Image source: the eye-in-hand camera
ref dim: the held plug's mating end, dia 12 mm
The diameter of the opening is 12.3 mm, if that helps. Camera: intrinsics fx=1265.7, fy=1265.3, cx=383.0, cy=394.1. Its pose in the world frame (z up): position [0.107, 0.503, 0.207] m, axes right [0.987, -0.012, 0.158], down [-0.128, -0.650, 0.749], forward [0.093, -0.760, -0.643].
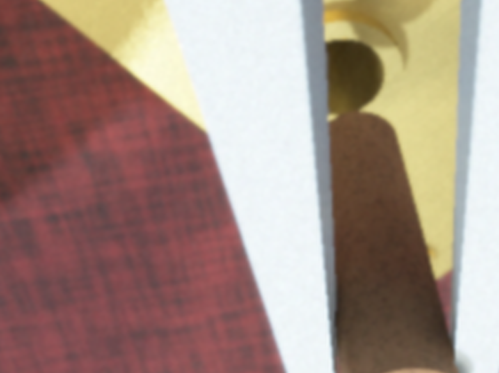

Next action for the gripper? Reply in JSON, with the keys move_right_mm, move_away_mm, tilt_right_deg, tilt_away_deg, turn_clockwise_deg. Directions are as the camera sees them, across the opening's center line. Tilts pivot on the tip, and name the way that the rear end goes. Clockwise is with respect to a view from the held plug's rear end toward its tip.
{"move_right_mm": -0.1, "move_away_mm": 0.0, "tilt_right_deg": 2, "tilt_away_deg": -1, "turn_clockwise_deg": 0}
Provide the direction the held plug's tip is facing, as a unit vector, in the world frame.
[0.03, 0.02, -1.00]
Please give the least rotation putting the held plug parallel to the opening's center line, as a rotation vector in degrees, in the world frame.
[-1, 1, 0]
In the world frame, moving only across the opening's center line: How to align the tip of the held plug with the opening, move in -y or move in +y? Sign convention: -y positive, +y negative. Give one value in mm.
0
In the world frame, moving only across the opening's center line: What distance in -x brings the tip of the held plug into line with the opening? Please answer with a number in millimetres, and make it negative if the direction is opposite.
0
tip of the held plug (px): (356,145)
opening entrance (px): (339,78)
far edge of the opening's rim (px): (348,114)
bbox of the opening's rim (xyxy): [294, 38, 385, 115]
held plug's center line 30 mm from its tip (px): (388,317)
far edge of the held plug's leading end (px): (363,177)
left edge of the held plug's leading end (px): (315,154)
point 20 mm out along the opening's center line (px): (361,173)
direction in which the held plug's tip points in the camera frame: [-0.13, -0.76, 0.63]
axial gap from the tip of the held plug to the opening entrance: 14 mm
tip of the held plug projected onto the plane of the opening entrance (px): (340,78)
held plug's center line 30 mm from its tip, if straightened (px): (395,313)
